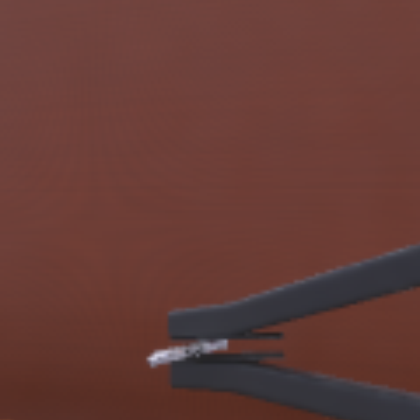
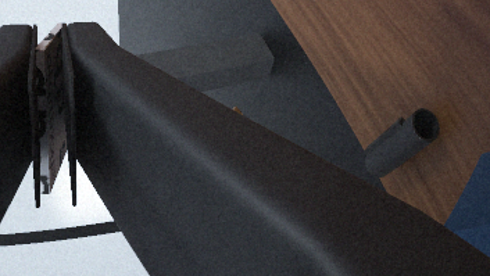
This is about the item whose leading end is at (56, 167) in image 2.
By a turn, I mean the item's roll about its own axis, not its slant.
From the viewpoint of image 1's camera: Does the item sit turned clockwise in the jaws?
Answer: No
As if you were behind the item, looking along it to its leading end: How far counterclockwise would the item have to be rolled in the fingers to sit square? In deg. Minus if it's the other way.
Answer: 13
